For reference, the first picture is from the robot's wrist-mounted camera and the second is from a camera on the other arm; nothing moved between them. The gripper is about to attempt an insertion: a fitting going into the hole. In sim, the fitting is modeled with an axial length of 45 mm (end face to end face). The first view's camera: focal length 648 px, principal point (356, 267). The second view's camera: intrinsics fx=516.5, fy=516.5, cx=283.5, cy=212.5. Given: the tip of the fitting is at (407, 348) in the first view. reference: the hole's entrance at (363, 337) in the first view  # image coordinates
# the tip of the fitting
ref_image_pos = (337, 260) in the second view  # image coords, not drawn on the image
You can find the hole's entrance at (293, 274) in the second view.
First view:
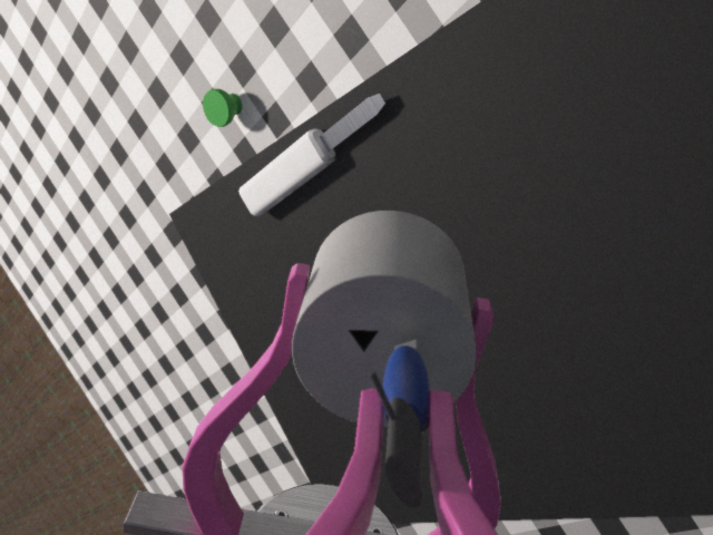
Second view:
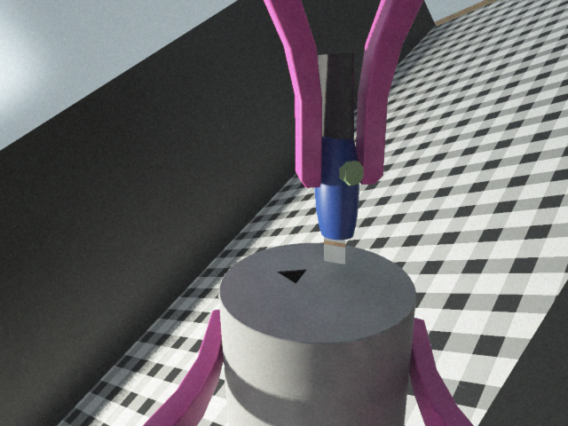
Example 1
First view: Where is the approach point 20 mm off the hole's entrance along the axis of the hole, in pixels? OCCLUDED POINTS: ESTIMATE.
(356, 393)
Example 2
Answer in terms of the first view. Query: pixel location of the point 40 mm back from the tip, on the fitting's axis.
(404, 463)
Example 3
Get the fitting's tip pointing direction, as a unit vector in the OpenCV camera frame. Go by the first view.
[0.09, -0.36, 0.93]
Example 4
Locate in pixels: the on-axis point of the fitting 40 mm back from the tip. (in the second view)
(335, 77)
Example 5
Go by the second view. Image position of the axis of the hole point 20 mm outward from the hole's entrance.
(292, 191)
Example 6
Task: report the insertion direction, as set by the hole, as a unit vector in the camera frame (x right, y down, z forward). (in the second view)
[0.02, 0.93, 0.38]
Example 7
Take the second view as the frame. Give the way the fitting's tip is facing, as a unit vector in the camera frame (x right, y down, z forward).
[0.04, 0.96, 0.27]
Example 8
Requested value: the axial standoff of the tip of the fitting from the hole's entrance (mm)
3.0 mm
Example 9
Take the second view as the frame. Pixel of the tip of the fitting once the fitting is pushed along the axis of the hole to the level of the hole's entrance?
(337, 272)
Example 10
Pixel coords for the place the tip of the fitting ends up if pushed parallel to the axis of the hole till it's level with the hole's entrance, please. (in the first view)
(407, 340)
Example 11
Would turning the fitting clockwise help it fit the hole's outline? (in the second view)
Yes.
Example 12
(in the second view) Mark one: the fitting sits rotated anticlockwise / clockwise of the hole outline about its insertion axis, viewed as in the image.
anticlockwise
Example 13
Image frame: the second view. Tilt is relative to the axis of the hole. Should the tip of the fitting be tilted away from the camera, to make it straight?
Yes
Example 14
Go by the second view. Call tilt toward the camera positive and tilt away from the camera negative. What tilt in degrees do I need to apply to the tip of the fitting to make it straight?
-6.3°
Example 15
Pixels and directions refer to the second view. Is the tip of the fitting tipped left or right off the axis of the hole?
Right
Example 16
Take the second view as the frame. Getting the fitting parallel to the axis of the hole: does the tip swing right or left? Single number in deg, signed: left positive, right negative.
1.6
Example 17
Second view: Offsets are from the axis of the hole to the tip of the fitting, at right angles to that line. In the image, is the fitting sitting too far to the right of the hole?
Yes
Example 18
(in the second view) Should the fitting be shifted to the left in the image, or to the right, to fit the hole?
It should be shifted to the left.
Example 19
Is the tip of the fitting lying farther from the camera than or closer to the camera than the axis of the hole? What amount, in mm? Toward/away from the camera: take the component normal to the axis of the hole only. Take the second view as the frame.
Farther, 1.4 mm
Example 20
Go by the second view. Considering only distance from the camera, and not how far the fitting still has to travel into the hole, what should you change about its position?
Move it closer to the camera
